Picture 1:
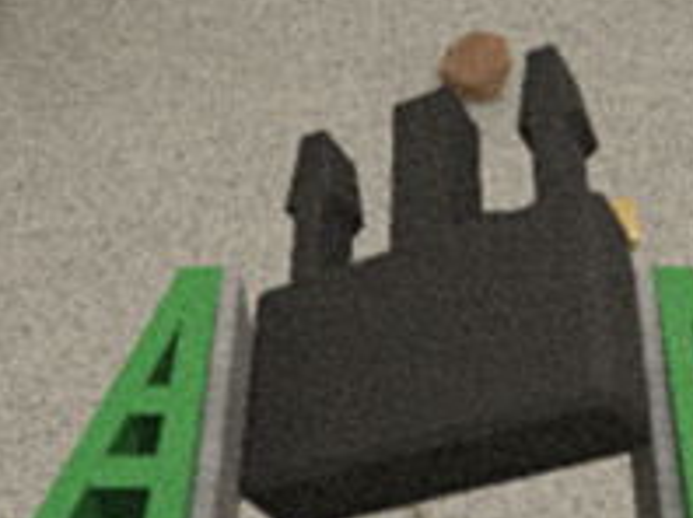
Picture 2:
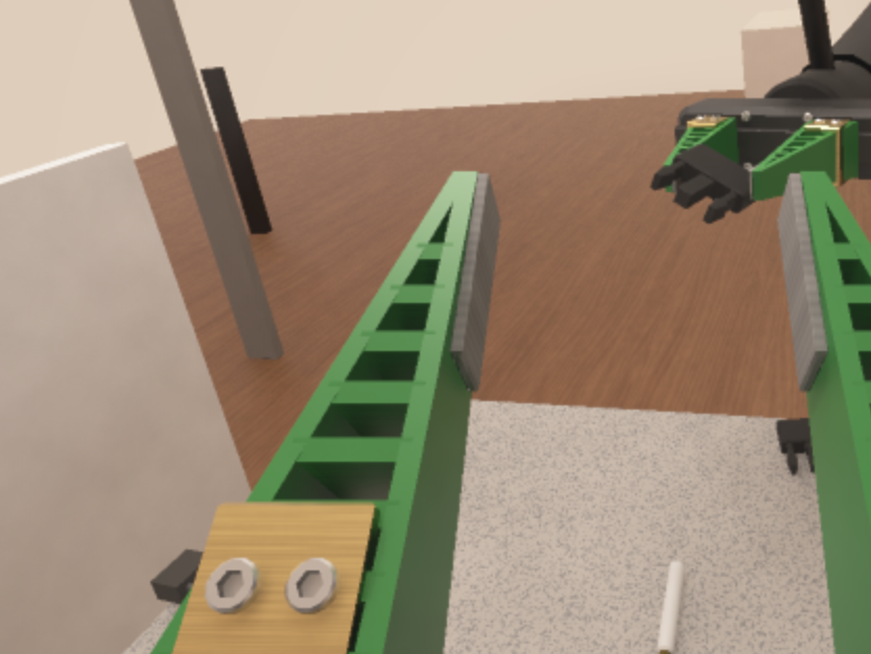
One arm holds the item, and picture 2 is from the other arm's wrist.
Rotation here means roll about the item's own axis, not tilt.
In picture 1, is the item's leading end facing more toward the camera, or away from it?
Away

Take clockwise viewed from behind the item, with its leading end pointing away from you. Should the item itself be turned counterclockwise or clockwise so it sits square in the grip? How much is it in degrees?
Clockwise, 27°
